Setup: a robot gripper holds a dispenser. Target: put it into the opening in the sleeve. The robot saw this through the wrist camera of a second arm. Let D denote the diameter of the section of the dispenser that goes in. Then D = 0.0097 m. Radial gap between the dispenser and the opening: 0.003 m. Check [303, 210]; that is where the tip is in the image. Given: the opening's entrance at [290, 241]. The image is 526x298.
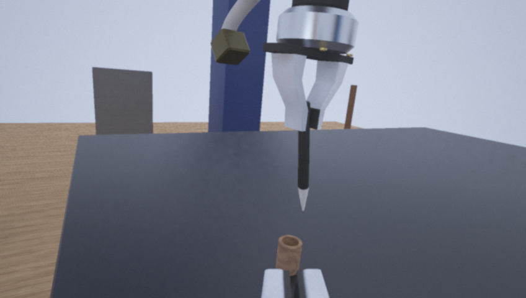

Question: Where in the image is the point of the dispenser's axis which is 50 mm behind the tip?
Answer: [303, 160]

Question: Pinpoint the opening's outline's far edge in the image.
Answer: [291, 236]

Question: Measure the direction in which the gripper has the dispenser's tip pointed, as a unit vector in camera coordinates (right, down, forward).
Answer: [0.04, 0.94, 0.35]

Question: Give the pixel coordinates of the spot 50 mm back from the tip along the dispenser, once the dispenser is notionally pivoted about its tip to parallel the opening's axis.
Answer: [309, 158]

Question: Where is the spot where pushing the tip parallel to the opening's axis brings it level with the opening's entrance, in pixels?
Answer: [299, 236]

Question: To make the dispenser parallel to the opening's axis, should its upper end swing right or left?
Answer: right

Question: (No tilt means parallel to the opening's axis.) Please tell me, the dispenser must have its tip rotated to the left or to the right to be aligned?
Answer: To the left.

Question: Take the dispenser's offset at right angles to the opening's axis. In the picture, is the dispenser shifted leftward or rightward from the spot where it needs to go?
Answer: It's shifted rightward.

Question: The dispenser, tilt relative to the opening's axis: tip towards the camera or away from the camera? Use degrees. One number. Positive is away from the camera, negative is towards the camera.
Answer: 7

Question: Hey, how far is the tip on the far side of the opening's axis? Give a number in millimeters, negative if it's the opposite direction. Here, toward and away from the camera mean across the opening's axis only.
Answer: 12

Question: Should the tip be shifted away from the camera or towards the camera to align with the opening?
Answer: towards
